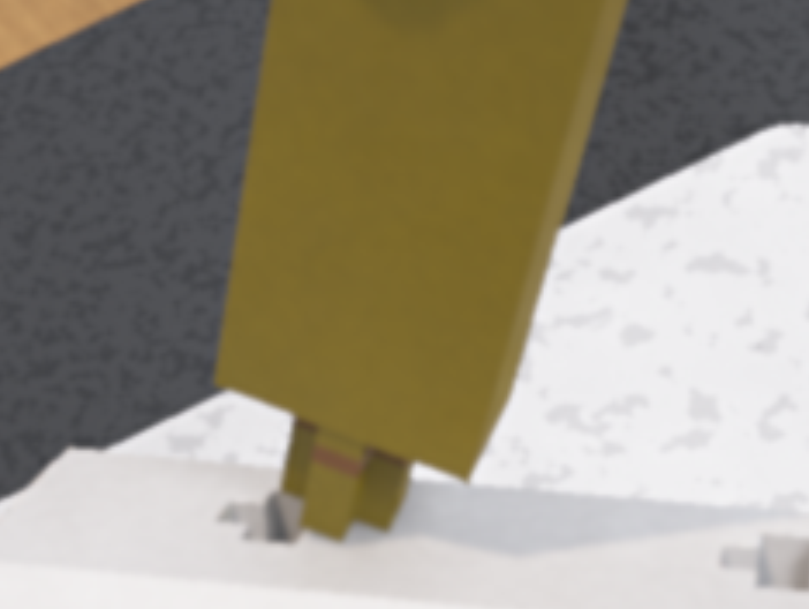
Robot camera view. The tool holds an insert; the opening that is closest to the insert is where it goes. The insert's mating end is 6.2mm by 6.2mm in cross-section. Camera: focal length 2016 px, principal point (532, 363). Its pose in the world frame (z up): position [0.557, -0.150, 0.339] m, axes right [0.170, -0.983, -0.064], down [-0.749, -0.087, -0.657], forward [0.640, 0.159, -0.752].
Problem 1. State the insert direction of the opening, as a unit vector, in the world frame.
[-0.49, 0.00, -0.87]

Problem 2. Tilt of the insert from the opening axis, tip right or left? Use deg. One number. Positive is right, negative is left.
-8.3

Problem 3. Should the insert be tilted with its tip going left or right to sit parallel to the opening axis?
right

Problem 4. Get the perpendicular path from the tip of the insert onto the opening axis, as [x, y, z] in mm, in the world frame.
[0.2, 3.2, -0.1]

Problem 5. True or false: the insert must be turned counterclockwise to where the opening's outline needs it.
True

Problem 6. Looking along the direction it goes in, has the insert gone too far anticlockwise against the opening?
No

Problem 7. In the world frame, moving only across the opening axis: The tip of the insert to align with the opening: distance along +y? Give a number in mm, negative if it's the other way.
3.2

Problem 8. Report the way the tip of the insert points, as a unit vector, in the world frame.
[-0.14, 0.25, -0.96]

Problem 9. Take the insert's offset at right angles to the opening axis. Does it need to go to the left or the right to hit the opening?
left

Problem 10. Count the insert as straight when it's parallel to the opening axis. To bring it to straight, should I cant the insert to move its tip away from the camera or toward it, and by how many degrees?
Tip toward the camera, 24.1°

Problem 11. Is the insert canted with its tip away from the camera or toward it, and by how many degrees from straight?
Tip away from the camera, 24.1°

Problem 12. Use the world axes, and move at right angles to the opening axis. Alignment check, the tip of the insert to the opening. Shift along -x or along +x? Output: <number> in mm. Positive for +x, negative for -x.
0.2

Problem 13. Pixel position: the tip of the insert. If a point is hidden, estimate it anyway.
(342, 497)

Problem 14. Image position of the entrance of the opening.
(284, 515)

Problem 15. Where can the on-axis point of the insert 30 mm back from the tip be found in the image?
(446, 27)

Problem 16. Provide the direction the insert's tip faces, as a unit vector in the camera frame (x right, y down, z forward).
[-0.21, 0.71, 0.67]

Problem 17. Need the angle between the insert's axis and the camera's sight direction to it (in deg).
42.7 degrees

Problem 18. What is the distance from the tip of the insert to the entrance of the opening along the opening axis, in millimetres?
1.4 mm

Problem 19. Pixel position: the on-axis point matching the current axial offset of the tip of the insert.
(283, 490)

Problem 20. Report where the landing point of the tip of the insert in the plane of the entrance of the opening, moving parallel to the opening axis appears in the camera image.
(342, 522)
